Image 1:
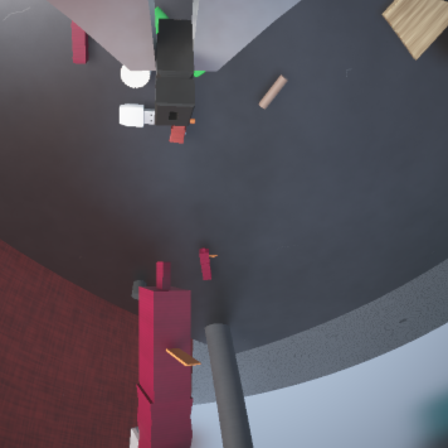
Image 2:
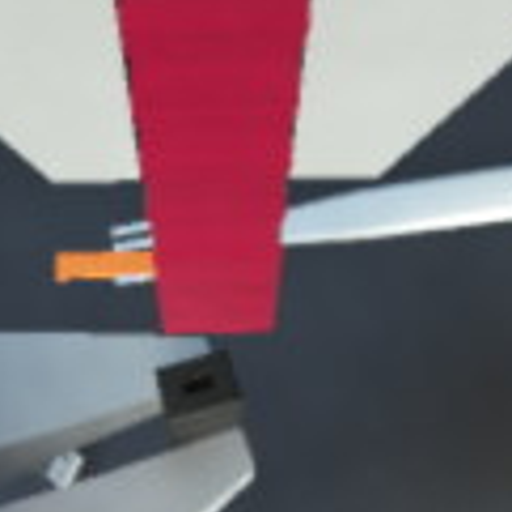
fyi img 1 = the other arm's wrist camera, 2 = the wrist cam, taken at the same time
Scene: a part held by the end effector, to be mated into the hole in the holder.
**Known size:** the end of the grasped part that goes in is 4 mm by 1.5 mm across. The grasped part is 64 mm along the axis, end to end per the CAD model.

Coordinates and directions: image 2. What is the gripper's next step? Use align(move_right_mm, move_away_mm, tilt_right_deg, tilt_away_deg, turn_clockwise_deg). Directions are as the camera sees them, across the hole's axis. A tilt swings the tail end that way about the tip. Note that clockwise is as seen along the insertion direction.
align(-2.6, 1.1, 0, 0, -14)
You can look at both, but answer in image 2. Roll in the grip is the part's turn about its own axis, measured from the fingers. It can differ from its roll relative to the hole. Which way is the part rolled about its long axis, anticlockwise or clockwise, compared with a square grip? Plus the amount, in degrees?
Hard to tell from this view: probably between 4° clockwise and 26° anticlockwise. I'd look again from closer, or from another side.
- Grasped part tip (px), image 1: [163, 262]
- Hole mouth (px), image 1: [173, 116]
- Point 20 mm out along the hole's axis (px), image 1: [173, 213]
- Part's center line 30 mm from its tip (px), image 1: [163, 407]
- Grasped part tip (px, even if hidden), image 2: [217, 317]
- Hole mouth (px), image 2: [198, 384]
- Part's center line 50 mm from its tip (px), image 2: [214, 61]
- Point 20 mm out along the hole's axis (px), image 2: [194, 336]
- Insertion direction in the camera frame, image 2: [-0.01, 0.21, 0.98]
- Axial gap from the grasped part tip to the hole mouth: 29.0 mm
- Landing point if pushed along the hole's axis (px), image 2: [218, 391]
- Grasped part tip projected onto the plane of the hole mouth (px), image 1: [164, 121]
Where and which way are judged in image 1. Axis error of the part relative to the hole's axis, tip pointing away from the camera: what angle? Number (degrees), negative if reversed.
0
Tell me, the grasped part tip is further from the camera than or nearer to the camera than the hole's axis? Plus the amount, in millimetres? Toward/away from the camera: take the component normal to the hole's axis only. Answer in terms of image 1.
Further, 2.2 mm
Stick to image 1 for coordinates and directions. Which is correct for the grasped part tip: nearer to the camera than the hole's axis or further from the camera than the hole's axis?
Further
